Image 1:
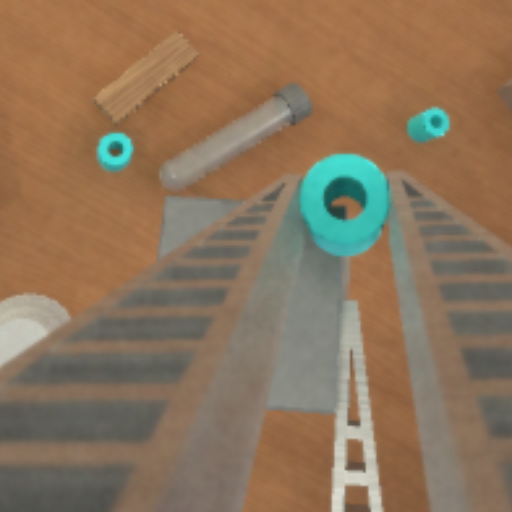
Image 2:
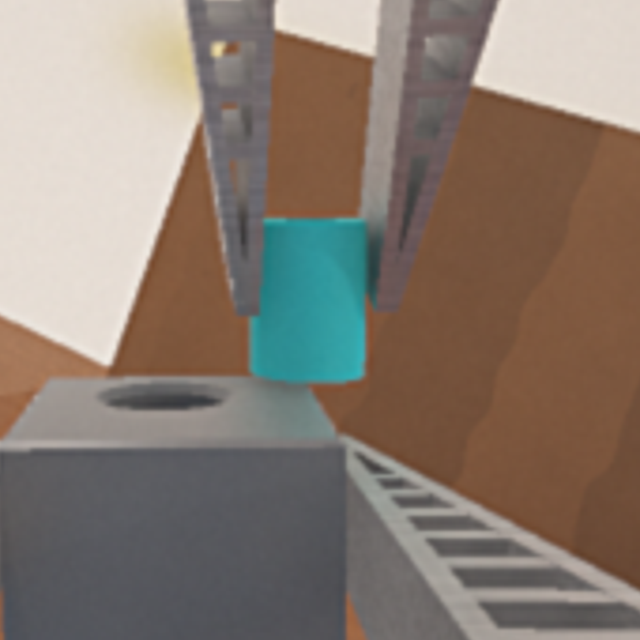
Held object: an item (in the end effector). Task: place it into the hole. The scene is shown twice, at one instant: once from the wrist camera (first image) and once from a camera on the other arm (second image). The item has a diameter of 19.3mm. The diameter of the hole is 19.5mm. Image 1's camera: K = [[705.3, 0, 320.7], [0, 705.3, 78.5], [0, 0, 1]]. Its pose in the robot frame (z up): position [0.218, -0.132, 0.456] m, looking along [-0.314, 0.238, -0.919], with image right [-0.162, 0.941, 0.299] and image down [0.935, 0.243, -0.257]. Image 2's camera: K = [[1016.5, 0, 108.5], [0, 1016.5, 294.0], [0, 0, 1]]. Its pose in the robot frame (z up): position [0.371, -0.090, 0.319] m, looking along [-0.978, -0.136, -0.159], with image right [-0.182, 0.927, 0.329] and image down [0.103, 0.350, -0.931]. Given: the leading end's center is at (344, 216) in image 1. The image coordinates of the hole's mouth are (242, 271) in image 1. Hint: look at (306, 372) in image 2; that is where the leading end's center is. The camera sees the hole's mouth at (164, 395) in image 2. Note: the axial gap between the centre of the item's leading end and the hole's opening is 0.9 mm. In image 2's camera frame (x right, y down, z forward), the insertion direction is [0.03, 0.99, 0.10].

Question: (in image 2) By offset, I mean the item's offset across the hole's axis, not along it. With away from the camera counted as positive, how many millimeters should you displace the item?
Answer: -15.6 mm

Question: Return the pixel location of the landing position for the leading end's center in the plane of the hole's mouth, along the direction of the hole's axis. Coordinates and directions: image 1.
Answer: (345, 216)

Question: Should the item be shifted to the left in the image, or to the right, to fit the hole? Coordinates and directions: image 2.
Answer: It should be shifted to the left.

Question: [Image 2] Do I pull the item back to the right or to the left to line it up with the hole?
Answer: left

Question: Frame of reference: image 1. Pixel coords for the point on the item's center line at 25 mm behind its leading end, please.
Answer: (345, 199)

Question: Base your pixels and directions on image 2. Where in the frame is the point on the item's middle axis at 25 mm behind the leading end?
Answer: (309, 228)

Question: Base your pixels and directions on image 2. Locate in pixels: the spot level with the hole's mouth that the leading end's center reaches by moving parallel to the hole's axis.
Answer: (306, 377)

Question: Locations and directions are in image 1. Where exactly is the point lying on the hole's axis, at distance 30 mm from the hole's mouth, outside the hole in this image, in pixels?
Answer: (218, 261)

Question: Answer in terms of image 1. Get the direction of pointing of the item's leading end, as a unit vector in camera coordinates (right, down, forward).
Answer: [0.03, 0.33, 0.94]

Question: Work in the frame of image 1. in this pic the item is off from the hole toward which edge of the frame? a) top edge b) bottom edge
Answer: a

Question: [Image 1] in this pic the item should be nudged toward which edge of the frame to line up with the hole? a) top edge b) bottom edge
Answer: b
